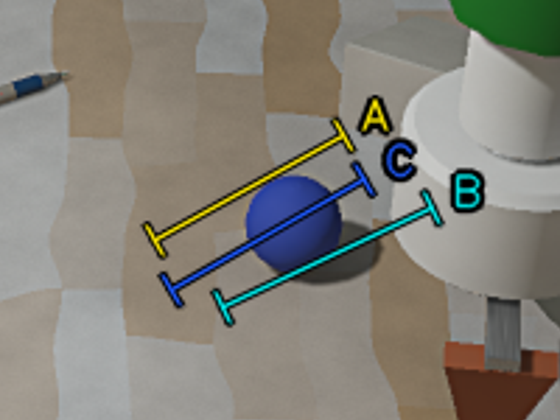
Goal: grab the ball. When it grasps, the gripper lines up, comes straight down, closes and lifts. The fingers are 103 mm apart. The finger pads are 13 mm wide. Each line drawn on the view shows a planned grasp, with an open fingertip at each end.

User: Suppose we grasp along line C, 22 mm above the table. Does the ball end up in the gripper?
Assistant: Yes.
